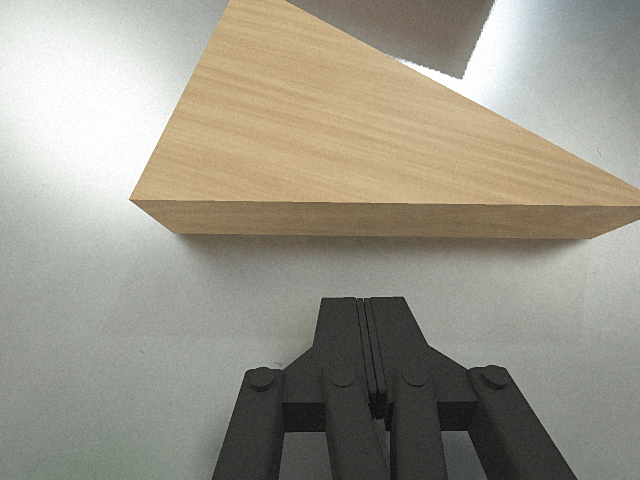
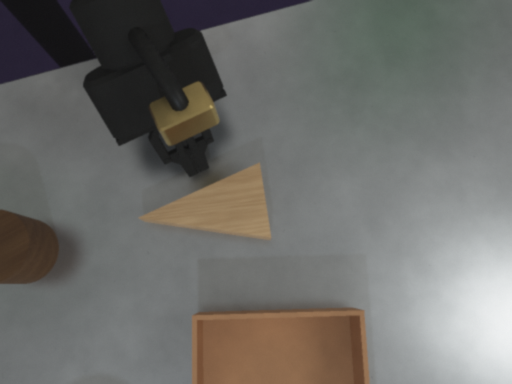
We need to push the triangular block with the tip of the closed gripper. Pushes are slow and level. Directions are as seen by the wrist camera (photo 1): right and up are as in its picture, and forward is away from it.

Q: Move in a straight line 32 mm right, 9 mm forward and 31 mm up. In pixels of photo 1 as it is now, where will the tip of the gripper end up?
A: [471, 196]

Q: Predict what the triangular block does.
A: It slides, and turns counterclockwise by about 15° (seen from above).
